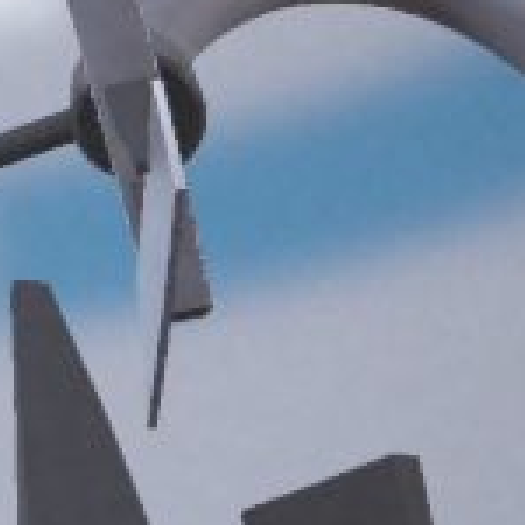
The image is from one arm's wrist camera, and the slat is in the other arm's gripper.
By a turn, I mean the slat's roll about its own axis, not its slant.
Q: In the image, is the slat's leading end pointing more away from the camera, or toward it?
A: Toward

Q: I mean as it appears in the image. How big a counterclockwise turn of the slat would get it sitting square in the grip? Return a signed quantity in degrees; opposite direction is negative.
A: 17
